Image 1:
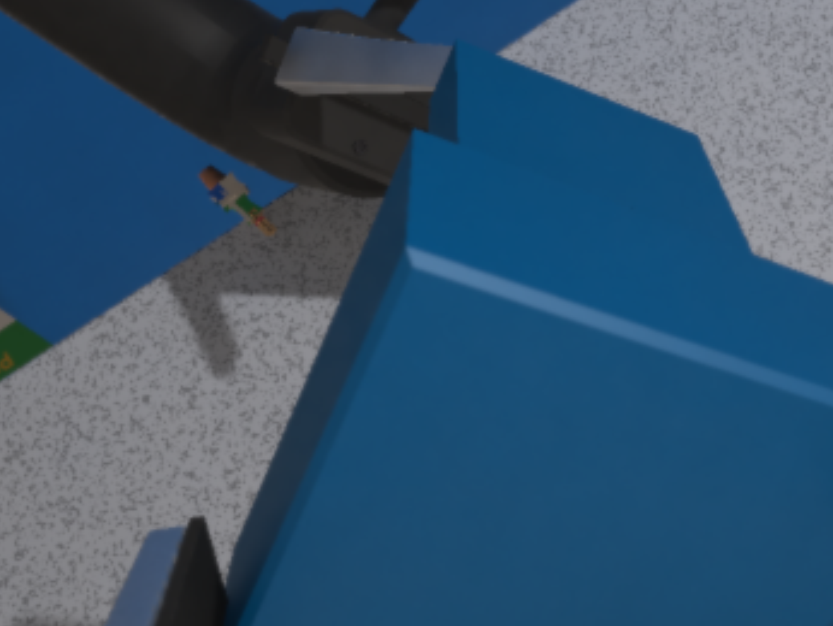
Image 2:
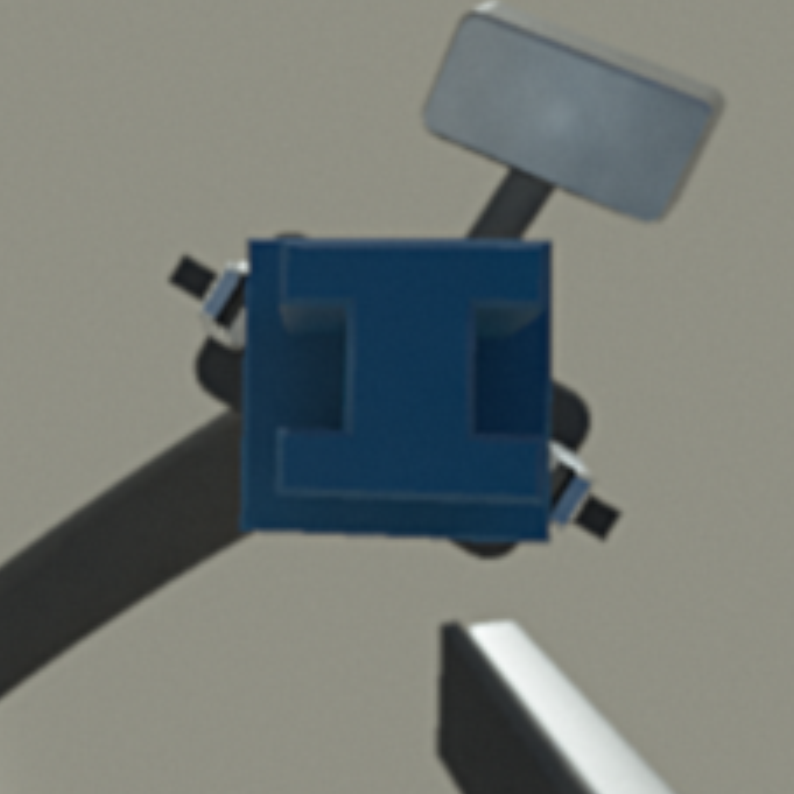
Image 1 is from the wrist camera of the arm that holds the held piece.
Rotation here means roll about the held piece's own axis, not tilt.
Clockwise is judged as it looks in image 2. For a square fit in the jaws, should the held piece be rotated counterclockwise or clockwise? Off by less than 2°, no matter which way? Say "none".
Clockwise

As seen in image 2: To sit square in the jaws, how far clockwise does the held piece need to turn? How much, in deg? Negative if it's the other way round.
30

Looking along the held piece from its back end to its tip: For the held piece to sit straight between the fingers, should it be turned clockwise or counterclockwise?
Counterclockwise
